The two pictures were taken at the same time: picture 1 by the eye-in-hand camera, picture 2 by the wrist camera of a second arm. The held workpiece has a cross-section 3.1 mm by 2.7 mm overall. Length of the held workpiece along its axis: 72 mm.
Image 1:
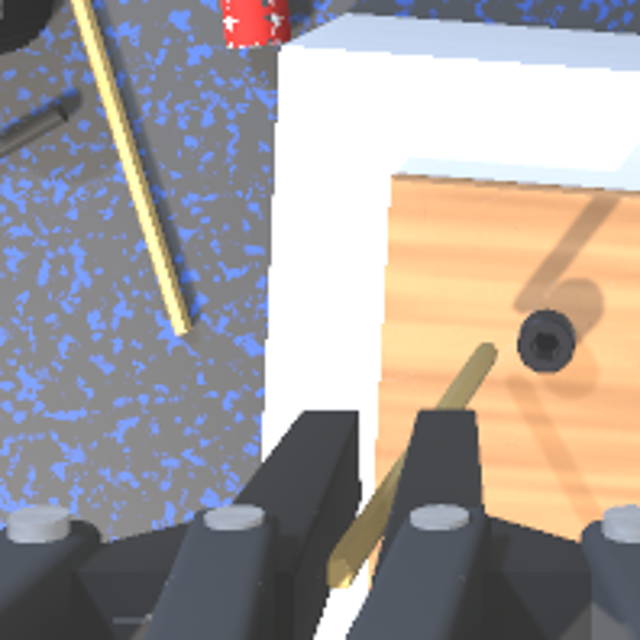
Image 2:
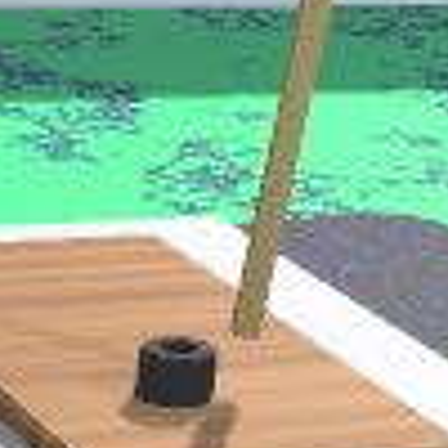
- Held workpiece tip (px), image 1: (487, 352)
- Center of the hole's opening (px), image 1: (545, 346)
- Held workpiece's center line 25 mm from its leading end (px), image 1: (447, 411)
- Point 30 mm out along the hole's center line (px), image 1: (536, 419)
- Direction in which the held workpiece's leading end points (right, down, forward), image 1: [0.13, -0.15, 0.98]
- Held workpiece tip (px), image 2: (244, 334)
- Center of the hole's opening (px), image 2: (179, 347)
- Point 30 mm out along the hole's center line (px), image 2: (213, 42)
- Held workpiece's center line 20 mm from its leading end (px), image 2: (287, 136)
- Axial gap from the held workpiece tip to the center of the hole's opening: 0.3 mm
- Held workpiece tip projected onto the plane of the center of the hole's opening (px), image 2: (243, 337)
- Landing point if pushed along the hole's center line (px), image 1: (487, 351)
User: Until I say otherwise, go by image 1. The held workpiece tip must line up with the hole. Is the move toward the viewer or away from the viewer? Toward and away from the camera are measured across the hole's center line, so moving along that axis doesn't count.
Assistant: Toward
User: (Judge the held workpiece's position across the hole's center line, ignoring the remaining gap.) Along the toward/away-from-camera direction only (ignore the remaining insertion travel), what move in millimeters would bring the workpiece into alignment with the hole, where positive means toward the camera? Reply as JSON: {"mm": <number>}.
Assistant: {"mm": 2.1}
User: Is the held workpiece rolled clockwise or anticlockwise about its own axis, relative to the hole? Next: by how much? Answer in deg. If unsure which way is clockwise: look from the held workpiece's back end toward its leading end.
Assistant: Unclear from this view: probably between 7 degrees clockwise and 25 degrees anticlockwise. I'd look again from closer, or from another side.
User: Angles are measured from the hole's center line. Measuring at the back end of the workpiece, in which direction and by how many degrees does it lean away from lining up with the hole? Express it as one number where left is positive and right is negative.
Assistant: +7°
